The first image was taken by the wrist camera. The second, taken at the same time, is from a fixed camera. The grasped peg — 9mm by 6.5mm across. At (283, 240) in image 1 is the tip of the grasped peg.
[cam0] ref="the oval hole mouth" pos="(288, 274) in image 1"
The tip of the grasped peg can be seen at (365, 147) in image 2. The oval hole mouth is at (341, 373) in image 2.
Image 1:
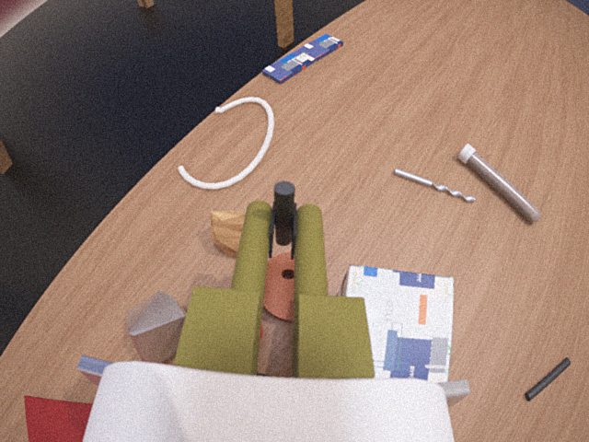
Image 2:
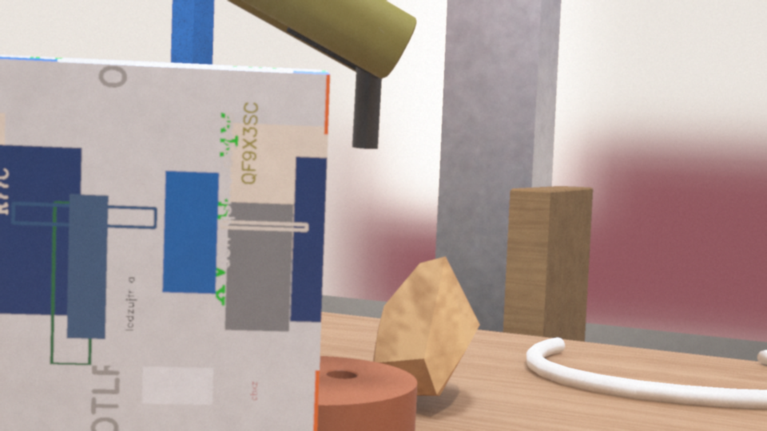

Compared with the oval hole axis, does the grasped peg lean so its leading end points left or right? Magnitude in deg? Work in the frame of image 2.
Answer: left, 1°

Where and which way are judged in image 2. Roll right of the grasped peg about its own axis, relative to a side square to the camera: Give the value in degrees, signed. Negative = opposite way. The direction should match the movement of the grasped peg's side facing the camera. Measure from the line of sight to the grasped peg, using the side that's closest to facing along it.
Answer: 11

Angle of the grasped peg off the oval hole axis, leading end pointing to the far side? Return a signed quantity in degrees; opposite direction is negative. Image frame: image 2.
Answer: 4
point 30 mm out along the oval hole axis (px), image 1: (285, 261)
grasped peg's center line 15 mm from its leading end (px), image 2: (368, 87)
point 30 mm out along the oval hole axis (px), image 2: (346, 256)
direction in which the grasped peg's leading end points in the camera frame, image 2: [-0.06, 0.99, 0.13]
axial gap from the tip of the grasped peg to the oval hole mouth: 57.4 mm
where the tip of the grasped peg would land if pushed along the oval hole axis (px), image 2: (356, 373)
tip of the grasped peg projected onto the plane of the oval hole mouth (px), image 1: (288, 269)
